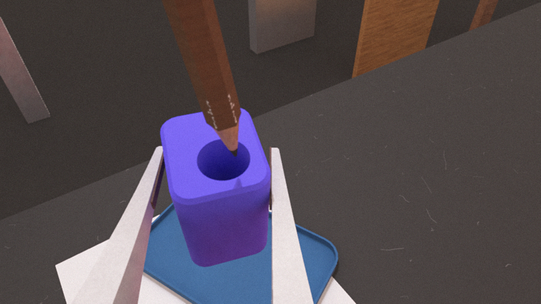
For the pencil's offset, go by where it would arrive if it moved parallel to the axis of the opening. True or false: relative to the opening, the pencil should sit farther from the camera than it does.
True

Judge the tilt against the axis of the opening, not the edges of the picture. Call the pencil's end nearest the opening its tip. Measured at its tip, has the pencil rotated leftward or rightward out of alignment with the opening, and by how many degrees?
Rightward, 9°

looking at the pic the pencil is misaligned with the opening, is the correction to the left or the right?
to the left
